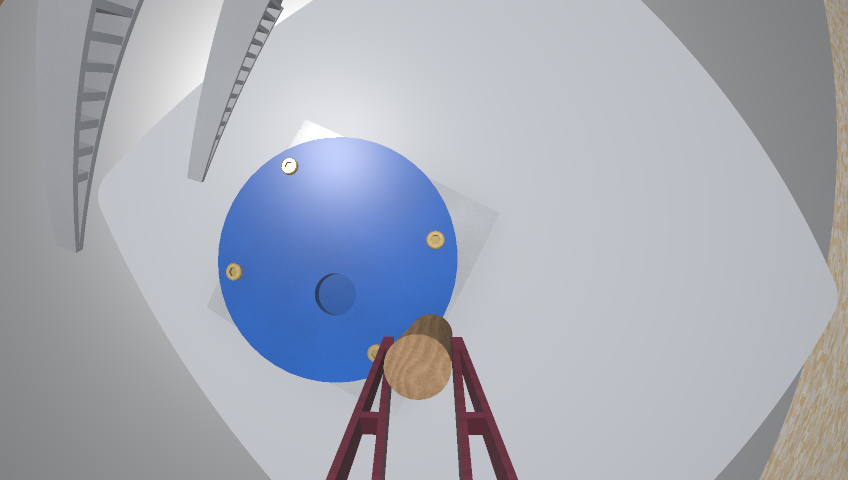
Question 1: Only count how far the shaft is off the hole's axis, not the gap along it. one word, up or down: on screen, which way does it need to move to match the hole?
up
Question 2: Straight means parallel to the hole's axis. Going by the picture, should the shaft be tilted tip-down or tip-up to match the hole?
tip-down
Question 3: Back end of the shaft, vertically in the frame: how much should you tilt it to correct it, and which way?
2°, up
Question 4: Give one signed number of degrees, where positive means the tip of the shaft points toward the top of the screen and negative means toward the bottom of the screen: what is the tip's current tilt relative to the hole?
2
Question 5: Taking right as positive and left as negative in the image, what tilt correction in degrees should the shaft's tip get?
-4°
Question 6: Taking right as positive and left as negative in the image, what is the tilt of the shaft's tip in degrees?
4°
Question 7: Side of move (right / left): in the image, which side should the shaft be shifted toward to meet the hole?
Left
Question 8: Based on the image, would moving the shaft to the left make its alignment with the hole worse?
No
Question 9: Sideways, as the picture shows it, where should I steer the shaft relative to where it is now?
Further left
